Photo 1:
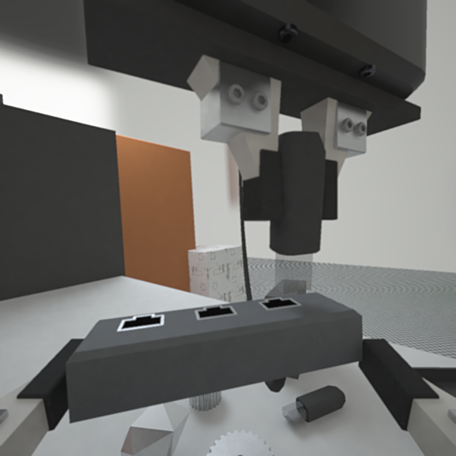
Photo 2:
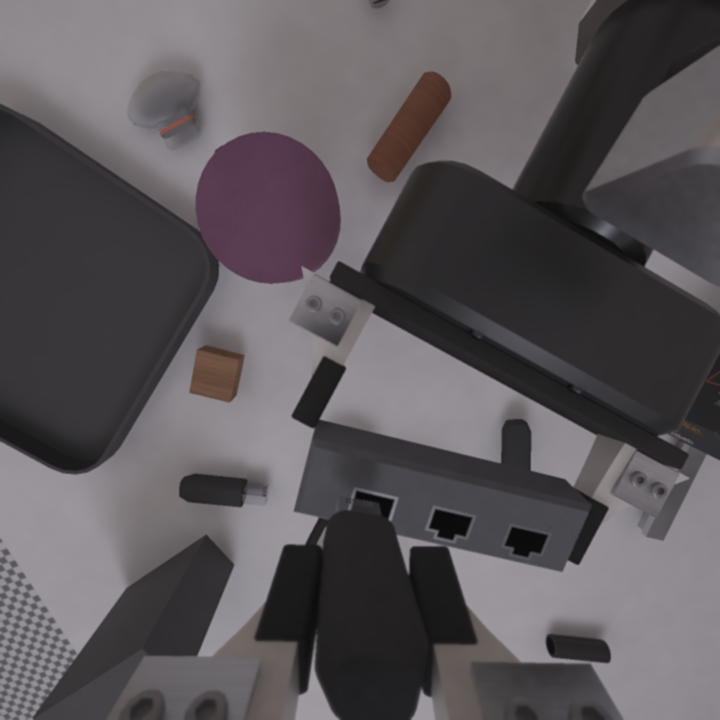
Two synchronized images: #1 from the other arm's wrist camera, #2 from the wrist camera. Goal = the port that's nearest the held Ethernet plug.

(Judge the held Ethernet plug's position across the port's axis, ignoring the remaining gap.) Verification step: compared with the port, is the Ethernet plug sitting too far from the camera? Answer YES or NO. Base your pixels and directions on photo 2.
NO
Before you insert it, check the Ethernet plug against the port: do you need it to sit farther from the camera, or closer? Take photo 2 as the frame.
Farther
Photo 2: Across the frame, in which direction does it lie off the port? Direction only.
left
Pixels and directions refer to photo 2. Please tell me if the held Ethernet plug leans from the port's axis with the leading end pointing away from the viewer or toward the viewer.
away
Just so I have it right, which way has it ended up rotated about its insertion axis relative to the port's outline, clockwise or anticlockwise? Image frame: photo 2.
Anticlockwise
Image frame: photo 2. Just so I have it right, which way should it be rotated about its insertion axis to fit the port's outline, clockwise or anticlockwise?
Clockwise
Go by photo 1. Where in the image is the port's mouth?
[279, 303]
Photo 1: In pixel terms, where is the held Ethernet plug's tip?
[292, 288]
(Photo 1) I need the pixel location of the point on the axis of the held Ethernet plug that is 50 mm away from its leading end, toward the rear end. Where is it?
[297, 150]
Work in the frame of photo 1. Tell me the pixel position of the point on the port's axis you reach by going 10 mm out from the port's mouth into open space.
[278, 277]
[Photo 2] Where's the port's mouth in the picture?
[372, 504]
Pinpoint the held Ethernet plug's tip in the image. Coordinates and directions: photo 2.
[356, 510]
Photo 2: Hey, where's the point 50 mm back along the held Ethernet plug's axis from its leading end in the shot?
[372, 660]
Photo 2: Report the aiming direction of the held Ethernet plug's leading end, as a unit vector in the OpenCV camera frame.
[-0.06, -0.06, 1.00]
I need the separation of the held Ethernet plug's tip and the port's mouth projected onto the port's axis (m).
0.0056 m
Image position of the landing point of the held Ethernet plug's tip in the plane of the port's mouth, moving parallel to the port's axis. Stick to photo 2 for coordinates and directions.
[356, 498]
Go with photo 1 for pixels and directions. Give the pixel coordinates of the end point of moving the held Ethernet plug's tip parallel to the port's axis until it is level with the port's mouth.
[293, 302]
